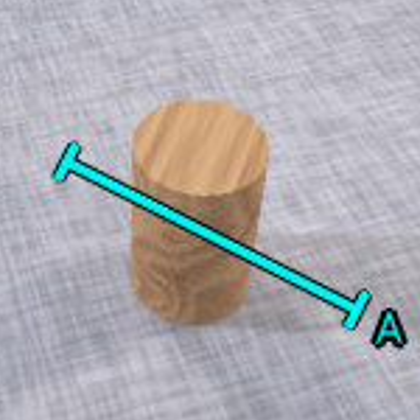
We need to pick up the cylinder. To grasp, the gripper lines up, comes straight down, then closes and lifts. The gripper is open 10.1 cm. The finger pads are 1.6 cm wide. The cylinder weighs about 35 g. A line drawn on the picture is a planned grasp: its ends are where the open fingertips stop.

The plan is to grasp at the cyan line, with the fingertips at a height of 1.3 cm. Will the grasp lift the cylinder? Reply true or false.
true
